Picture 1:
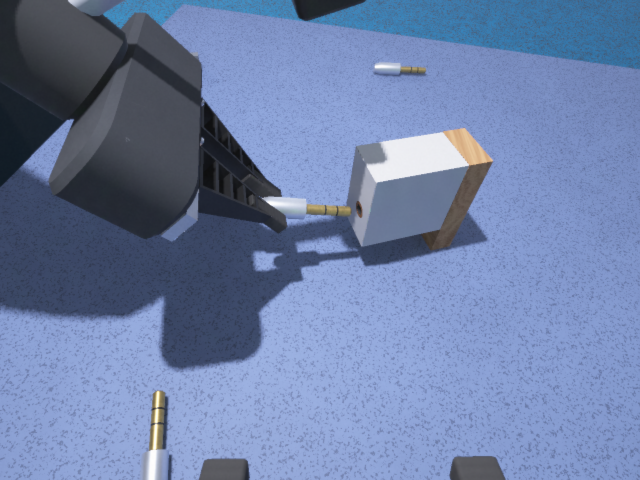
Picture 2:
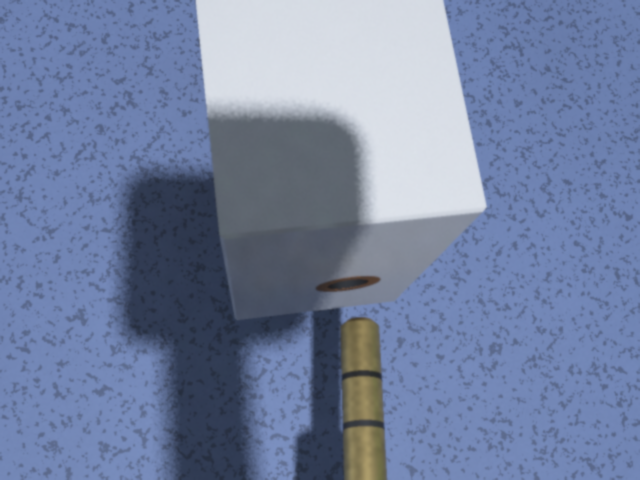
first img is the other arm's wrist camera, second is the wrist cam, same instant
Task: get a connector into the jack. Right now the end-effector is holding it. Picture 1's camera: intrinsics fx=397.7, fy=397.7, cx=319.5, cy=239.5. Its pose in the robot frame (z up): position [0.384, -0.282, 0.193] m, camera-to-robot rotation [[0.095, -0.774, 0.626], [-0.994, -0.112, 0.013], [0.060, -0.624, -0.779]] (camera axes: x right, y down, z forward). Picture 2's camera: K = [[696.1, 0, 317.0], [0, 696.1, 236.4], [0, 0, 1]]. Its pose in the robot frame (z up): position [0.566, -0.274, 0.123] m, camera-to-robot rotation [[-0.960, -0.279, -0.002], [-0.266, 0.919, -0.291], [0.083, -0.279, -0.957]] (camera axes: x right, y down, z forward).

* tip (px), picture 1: [350, 211]
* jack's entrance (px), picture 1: [359, 209]
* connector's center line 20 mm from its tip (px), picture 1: [319, 209]
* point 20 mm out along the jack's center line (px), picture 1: [329, 215]
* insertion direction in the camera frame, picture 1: [0.95, -0.20, 0.24]
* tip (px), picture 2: [359, 321]
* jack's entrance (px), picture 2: [347, 284]
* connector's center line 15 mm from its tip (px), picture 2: [363, 414]
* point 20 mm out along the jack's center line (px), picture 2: [366, 406]
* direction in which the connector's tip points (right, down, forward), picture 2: [-0.01, -0.89, 0.46]
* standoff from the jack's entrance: 6.6 mm
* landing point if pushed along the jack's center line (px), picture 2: [353, 282]
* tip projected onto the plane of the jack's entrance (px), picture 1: [359, 209]

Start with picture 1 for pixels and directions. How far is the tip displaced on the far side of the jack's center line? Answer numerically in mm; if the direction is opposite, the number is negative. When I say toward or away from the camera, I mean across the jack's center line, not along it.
-1.0

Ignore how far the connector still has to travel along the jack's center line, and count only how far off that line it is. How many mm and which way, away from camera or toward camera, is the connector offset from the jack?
1.0 mm toward the camera.

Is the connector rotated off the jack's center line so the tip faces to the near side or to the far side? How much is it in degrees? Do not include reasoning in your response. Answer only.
far side, 3 degrees

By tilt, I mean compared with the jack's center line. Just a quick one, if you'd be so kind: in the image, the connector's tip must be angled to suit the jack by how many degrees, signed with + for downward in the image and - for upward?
-13°

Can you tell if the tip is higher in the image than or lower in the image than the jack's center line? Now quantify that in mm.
lower, 0.3 mm

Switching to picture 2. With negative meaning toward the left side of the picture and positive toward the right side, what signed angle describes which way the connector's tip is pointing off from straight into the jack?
+6°

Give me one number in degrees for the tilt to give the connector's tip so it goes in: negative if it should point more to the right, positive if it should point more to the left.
+6°
